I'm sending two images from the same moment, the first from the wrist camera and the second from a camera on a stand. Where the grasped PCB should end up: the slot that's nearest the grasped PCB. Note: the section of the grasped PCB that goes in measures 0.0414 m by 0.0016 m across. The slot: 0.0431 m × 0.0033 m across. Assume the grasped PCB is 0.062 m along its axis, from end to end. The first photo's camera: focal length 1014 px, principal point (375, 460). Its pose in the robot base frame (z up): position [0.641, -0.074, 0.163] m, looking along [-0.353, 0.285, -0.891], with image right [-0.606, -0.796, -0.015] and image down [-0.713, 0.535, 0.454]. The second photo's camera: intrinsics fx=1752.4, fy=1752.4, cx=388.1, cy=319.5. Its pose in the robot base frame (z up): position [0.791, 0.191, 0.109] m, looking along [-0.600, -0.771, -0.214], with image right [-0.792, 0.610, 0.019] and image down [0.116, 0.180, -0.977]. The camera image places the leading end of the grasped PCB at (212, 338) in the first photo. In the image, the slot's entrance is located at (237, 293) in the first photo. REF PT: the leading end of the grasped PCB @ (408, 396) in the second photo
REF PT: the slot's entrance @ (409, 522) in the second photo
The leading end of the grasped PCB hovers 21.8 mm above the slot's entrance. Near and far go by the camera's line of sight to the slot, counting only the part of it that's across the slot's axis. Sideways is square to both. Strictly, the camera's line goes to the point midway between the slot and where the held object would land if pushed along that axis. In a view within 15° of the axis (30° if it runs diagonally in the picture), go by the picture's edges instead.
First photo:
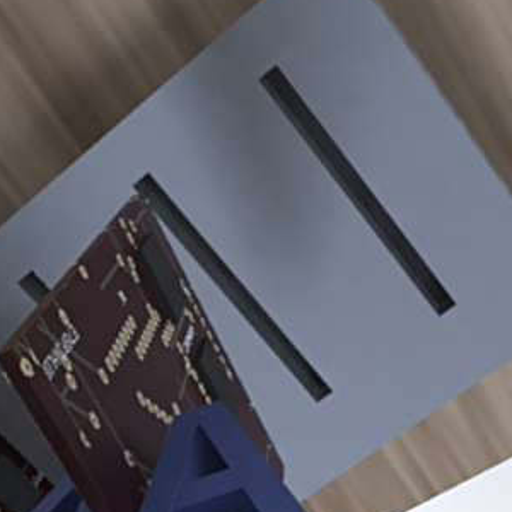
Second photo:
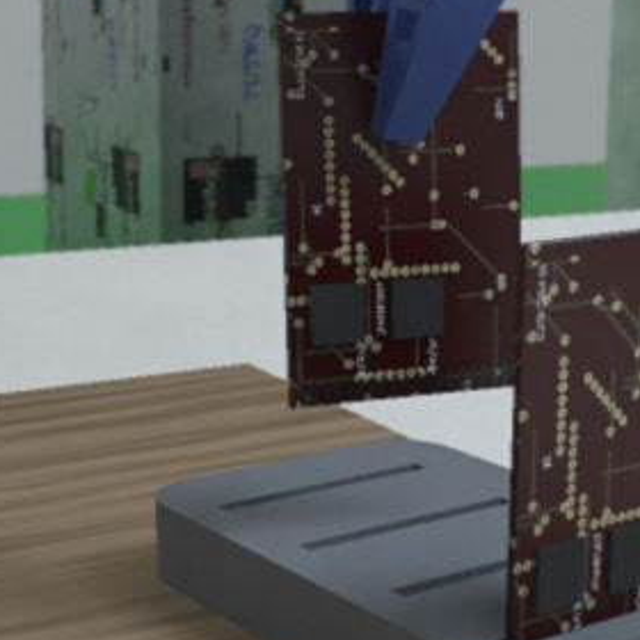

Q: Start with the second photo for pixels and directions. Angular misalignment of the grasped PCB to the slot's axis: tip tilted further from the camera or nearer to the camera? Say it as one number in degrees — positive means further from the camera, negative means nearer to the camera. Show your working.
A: If it were straight, the grasped PCB would be seen about 75° from end-on
It's seen about 80° from end-on
Its back end leans 80 - 75 = 5° further from the camera, so its tip points nearer to the camera
So: -5

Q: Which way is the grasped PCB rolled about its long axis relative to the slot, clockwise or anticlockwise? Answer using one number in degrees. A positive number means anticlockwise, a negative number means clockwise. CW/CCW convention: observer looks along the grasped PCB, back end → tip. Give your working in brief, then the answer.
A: Across its tip, its midline runs from (290, 408) to (519, 385)
Matched to the slot, that would run from (305, 413) to (502, 381)
So it's rolled about 14° clockwise
So: -14

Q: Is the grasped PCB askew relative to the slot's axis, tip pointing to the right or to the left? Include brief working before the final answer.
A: Tip at (408, 396)
30 mm back along its center line: (404, 213)
If it were straight, that would be at (412, 215)
The difference has a component of 7.8 px to the left
At about 6.22 px/mm, that's 7.8 / 6.22 = 1.3 mm
Its back end leans asin(1.3 / 30) = 2° that way, so its tip points to the right
So: right

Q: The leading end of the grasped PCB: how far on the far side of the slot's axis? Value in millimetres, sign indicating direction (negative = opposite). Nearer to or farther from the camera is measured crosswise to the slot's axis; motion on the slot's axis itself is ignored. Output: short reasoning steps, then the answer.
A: The second photo: tip at (408, 396), slot at (409, 522)
The first photo: tip at (212, 338), slot at (237, 293)
Let g be the gap along the axis, d the offset away from the second photo's camera, and s the offset to the right in the second photo
s ≈ -0.7 mm
In the second photo it looks 20.5 mm out along the axis: 0.95 g + 0.32 d = 20.5
In the first photo it looks -0.5 mm across the axis (right is positive): 0.91 d + 0.42 s = -0.5
Solving: g = 21.7 mm, d = -0.2 mm
So: -0.2
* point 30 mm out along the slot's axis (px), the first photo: (204, 366)
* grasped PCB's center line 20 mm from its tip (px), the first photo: (198, 392)
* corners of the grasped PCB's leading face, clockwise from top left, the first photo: (132, 197), (143, 192), (283, 463), (273, 468)
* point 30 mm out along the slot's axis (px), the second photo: (413, 347)
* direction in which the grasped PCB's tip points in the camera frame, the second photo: [0.02, 0.99, 0.14]
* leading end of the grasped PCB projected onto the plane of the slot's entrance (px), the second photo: (405, 523)
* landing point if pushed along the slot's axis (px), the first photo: (235, 289)
